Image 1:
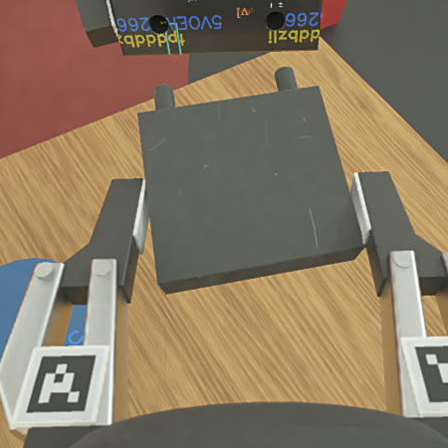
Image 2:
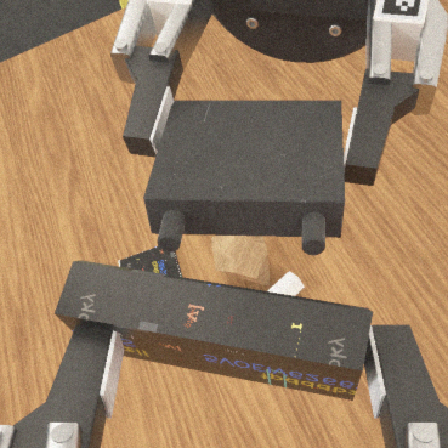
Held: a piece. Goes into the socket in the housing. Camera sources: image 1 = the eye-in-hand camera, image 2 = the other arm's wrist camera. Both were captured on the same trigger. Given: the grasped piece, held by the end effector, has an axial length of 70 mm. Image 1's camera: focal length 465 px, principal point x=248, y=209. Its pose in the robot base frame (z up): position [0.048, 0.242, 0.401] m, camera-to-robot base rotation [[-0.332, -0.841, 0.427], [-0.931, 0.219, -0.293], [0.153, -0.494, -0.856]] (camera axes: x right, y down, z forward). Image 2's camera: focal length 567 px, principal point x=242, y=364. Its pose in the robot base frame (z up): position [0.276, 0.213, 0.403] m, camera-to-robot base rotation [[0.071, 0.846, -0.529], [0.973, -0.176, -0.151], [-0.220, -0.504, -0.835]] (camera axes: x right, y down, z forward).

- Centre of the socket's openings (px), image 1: x=217, y=23
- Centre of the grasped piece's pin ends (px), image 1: x=223, y=80
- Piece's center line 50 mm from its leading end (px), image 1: x=250, y=211
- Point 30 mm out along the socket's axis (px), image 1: x=214, y=70
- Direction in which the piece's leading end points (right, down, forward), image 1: [-0.19, -0.91, 0.36]
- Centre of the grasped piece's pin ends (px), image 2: x=240, y=246
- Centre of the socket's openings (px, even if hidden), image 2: x=225, y=303
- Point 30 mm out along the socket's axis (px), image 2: x=250, y=207
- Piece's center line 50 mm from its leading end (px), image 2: x=252, y=148
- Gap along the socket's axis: 22.4 mm
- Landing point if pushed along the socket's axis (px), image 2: x=221, y=315
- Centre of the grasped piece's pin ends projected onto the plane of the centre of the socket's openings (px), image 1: x=224, y=45
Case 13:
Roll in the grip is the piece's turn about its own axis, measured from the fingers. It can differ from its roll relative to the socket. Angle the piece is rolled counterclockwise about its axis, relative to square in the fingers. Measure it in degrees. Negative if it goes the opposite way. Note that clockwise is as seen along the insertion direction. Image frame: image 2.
-1.5
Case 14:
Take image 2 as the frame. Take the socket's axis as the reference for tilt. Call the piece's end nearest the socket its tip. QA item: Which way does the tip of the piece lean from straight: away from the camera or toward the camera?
The tip leans 20.1° toward the camera.
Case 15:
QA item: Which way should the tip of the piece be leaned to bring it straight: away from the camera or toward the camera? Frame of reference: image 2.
The tip should be leaned 20.1° away from the camera.
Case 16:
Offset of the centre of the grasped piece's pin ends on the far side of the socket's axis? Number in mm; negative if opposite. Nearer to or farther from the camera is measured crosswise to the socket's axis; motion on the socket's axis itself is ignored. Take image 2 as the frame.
9.4
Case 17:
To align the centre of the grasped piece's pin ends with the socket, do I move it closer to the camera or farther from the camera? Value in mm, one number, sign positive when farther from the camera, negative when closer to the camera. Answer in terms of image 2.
-9.4
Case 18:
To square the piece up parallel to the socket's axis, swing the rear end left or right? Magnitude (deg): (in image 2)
Right, 4.9°
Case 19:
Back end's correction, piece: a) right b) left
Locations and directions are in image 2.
a
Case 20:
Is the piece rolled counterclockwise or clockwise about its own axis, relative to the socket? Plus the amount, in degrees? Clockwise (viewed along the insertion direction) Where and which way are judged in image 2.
0.0°
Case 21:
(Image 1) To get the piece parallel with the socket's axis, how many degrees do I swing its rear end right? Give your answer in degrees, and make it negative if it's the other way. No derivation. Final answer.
-11.2
